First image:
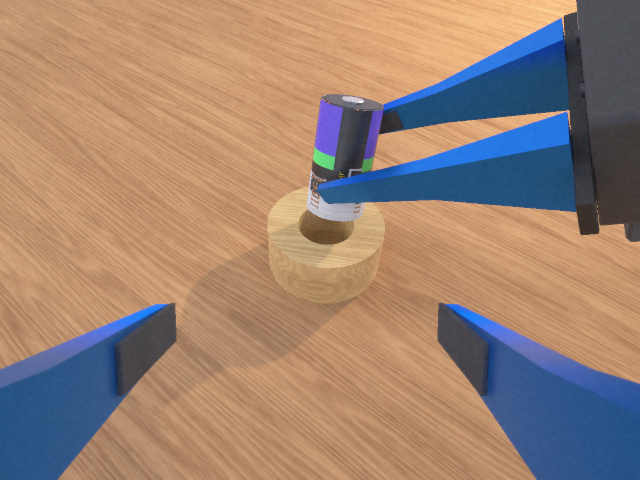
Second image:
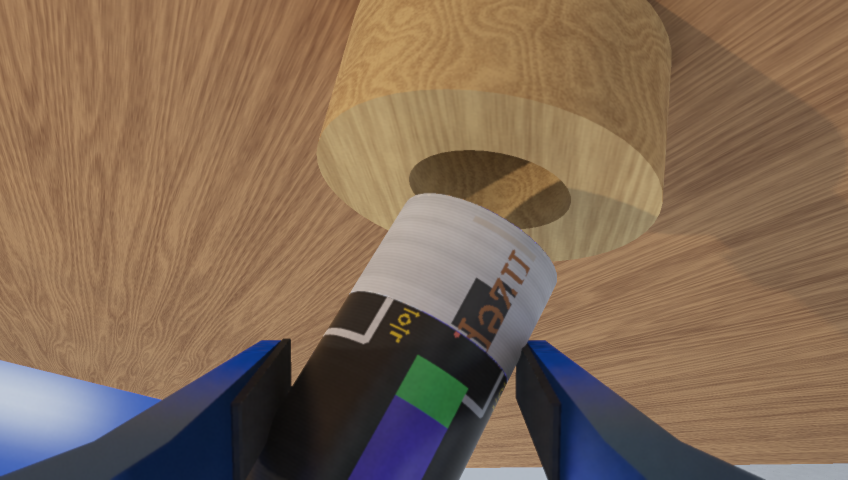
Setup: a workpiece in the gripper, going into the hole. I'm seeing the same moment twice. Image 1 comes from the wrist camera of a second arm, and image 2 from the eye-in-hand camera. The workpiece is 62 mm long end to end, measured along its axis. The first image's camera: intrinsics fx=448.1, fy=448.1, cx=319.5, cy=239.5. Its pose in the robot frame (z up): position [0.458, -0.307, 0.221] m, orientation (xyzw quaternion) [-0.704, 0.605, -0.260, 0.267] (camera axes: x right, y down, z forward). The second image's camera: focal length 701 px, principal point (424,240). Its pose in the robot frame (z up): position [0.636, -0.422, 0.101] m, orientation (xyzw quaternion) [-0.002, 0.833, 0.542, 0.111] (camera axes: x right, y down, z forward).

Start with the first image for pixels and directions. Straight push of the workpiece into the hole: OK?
No. Tilt the workpiece's back end 4.1° left and 17.2° closer to the camera, pivoting on its tip. Move the workpiece 4.3 mm left and 0.7 mm farther from the camera. Then slide it straight in.
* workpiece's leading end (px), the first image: (334,208)
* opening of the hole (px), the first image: (326,224)
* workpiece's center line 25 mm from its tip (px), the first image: (341,167)
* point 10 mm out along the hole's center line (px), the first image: (327,211)
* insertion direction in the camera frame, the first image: [-0.04, 0.69, 0.72]
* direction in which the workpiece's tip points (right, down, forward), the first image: [-0.13, 0.86, 0.48]
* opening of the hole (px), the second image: (488,193)
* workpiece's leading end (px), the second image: (479,245)
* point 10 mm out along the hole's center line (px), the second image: (481,236)
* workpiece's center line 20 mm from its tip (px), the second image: (430,332)
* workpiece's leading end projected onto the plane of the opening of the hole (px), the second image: (489,183)
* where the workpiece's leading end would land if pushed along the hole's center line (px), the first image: (333,225)
